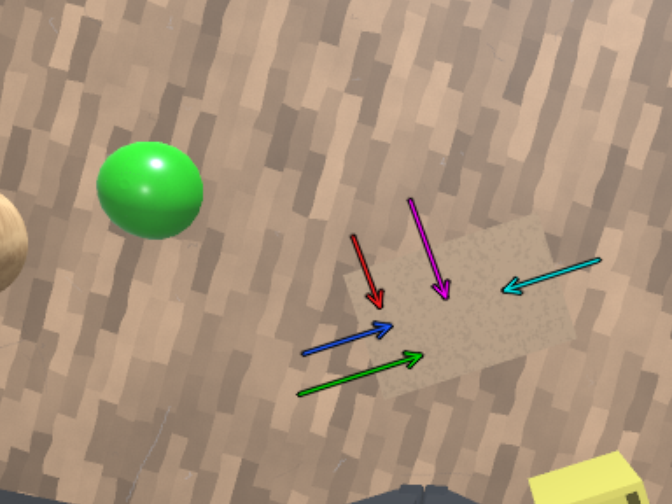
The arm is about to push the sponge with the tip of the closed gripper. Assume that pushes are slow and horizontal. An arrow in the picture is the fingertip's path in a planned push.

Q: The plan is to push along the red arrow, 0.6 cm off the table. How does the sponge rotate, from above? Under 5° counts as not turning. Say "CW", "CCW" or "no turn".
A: CCW
